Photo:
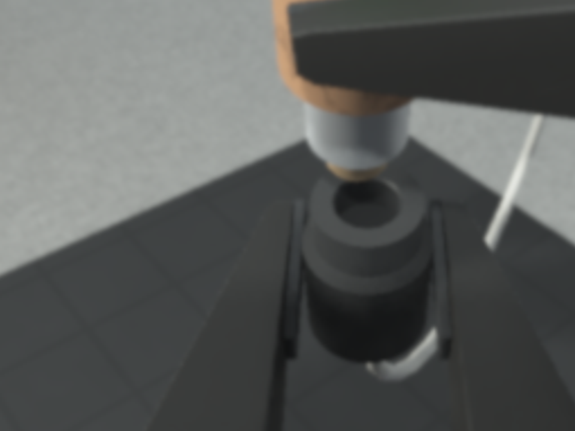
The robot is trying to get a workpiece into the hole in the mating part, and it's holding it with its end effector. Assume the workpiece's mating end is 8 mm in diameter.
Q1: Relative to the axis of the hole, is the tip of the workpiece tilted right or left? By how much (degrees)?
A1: left, 1 degree
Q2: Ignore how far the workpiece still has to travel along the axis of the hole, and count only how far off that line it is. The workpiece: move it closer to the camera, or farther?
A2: Closer
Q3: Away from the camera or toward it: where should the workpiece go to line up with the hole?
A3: Toward it
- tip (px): (357, 157)
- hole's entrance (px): (367, 201)
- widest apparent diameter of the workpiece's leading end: 60 px
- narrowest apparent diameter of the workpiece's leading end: 46 px
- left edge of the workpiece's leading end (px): (327, 157)
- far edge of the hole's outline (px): (367, 177)
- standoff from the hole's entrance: 7 mm
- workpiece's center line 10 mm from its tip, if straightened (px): (356, 97)
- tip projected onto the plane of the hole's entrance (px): (357, 194)
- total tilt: 5 degrees
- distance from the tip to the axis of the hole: 2 mm
